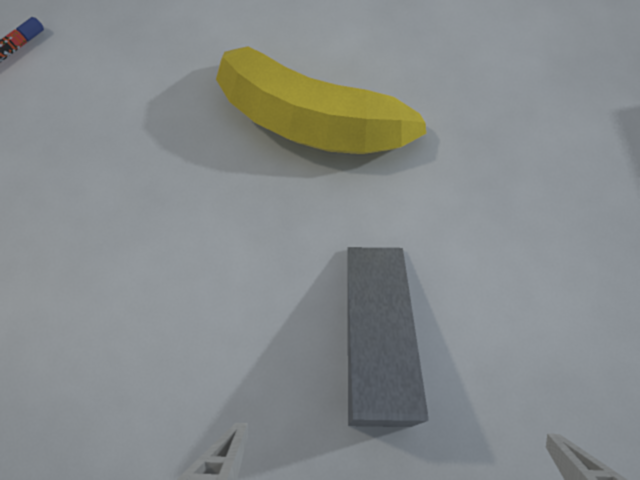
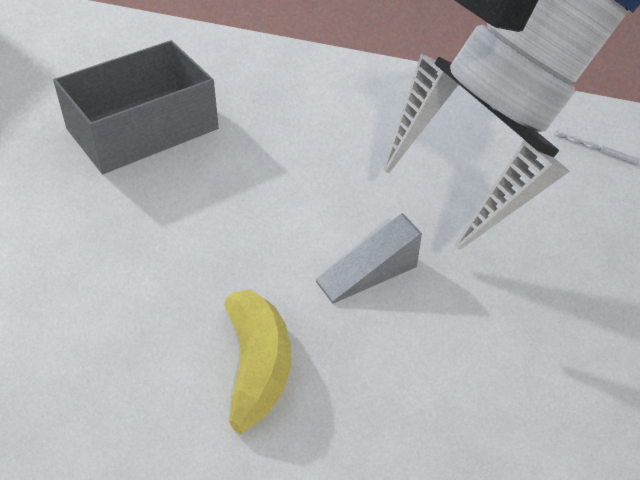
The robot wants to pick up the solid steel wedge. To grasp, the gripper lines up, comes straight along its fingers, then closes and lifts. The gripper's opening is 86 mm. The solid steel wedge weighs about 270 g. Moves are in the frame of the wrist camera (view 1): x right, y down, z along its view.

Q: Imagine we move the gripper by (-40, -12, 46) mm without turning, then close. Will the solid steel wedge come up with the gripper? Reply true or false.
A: false

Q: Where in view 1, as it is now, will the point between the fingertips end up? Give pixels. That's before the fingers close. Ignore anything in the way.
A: (272, 356)

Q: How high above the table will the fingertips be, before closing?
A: 11 mm

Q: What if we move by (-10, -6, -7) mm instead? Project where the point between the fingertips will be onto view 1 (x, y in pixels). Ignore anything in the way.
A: (362, 421)

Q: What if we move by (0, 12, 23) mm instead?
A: (385, 444)
